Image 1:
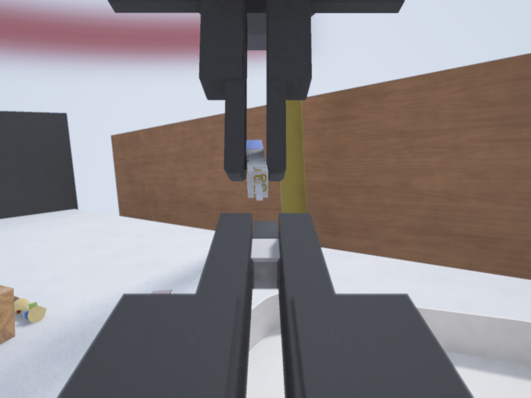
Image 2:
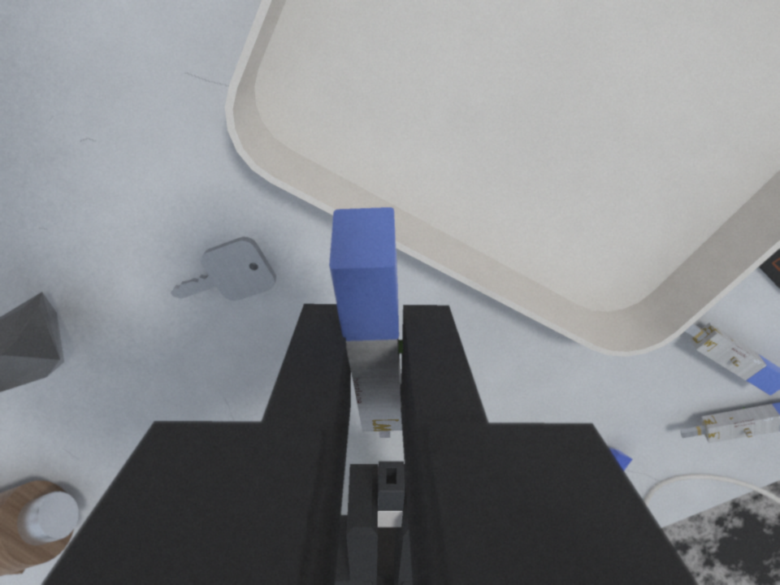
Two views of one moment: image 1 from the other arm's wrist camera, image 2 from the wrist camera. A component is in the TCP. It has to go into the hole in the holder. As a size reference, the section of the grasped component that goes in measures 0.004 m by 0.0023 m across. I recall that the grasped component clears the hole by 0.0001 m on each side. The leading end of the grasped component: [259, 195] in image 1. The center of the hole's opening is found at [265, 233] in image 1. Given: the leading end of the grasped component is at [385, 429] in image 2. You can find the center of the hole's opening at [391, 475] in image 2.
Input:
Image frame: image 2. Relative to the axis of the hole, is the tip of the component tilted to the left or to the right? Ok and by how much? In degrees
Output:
4 degrees right
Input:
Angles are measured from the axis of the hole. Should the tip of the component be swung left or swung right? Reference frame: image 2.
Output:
It should be swung left.
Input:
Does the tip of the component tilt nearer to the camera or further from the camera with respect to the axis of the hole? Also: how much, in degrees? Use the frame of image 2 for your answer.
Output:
5 degrees further
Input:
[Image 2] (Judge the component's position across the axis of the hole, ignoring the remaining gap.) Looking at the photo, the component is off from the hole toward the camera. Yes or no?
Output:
Yes
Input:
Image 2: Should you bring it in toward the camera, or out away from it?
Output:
Out away from it
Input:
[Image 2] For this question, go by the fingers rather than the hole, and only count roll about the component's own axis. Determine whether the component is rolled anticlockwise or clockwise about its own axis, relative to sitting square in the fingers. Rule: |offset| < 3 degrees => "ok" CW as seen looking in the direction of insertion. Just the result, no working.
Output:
ok
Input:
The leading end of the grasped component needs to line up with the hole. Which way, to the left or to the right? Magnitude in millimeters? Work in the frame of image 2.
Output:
2 mm right
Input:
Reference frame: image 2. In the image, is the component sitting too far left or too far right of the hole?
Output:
Left
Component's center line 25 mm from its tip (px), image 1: [256, 173]
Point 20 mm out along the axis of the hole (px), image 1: [265, 210]
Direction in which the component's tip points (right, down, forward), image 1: [0.07, 0.39, -0.92]
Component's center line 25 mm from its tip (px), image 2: [378, 369]
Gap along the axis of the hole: 28 mm
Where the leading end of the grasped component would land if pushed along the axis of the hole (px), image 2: [383, 486]
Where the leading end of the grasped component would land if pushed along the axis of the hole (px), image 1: [258, 225]
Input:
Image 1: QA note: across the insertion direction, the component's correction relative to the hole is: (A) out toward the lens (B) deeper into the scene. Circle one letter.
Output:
B
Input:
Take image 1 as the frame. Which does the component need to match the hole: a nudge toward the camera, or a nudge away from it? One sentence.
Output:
It needs a nudge away from the camera.
